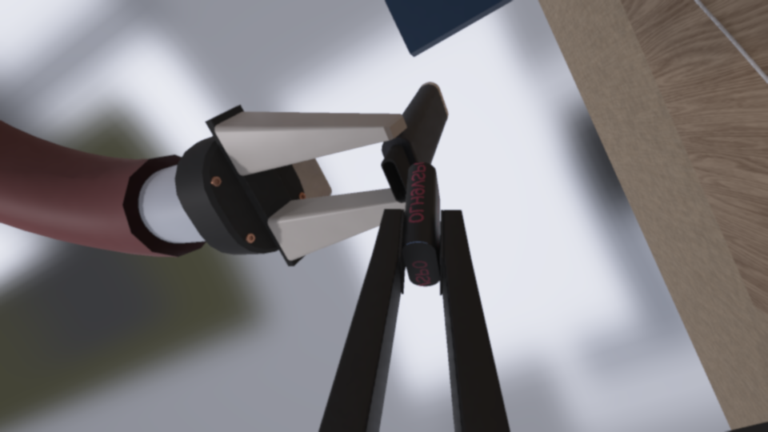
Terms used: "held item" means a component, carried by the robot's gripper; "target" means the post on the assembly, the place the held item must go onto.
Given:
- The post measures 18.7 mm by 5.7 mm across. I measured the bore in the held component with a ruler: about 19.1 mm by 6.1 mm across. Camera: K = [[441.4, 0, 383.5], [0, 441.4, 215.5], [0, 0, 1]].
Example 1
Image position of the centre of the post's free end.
x=395, y=181
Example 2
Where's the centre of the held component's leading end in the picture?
x=424, y=186
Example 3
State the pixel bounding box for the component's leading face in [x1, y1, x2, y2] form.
[408, 161, 440, 207]
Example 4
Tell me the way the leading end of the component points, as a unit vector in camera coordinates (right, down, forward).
[0.09, -0.74, 0.66]
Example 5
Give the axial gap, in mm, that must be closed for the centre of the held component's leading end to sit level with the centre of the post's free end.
7.3 mm
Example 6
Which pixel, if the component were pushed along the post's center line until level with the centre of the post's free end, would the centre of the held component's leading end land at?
x=427, y=177
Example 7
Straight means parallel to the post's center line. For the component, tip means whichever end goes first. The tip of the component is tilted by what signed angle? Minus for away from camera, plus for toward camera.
+15°
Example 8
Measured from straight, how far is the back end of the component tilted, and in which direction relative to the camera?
15°, away from the camera
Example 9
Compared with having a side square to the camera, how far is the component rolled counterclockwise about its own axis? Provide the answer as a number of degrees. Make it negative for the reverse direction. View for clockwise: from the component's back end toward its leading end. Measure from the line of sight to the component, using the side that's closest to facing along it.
8
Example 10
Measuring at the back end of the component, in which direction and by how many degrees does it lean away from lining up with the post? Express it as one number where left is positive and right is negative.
-13°
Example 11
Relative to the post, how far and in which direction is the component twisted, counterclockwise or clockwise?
It's twisted 15° clockwise.
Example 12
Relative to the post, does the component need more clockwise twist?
No.
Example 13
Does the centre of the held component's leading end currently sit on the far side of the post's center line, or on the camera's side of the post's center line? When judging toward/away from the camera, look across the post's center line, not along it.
camera's side
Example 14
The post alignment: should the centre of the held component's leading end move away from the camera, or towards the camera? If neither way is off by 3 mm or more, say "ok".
away
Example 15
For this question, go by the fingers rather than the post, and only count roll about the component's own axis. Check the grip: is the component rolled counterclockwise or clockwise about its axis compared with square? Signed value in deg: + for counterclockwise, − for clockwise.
7
